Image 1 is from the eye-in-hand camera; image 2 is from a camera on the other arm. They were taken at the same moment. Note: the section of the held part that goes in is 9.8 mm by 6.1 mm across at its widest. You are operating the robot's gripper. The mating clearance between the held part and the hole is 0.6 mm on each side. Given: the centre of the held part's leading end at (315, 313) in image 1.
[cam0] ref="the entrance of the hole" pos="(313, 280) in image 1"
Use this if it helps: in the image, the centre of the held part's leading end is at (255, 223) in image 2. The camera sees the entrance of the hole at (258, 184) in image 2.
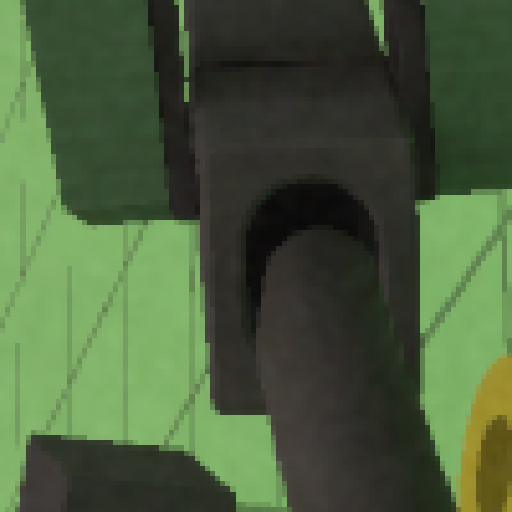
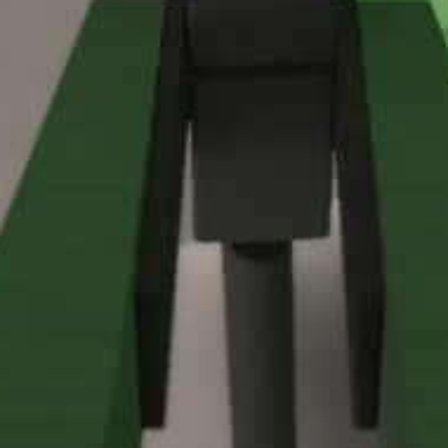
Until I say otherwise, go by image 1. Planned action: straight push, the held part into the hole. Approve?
No. Turn the held part 10° anticlockwise, as seen from its rear end. Then guide it straight in.
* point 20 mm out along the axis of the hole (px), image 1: (336, 397)
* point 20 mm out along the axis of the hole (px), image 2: (256, 341)
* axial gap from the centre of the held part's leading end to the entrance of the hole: 5.0 mm
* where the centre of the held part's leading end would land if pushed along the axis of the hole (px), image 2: (255, 181)
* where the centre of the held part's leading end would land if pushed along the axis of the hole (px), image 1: (310, 286)
